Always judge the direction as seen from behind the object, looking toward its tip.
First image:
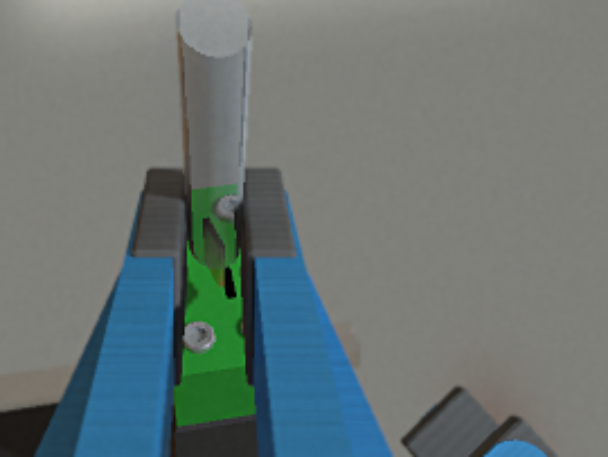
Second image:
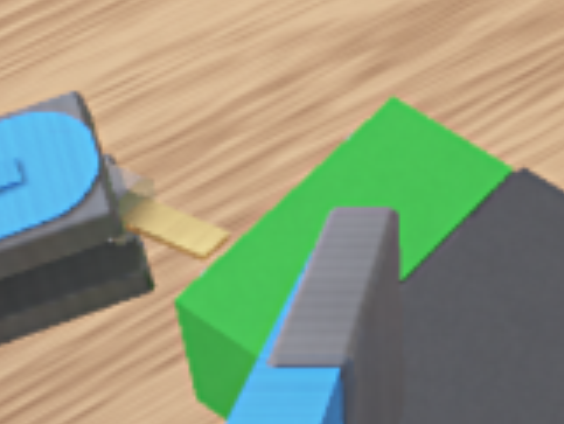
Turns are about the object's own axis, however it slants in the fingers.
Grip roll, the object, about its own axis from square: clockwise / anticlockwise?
anticlockwise
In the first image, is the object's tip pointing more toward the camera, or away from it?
away
